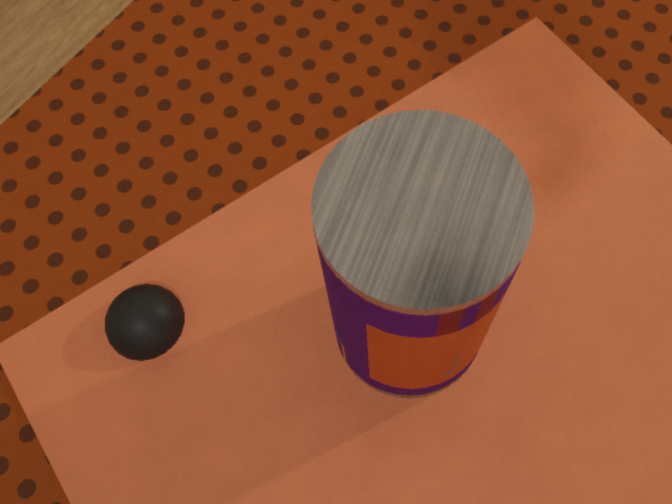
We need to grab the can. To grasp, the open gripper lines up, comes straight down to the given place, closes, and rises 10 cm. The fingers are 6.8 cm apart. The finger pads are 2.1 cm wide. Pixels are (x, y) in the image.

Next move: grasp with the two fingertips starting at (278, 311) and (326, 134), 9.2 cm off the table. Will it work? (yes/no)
no
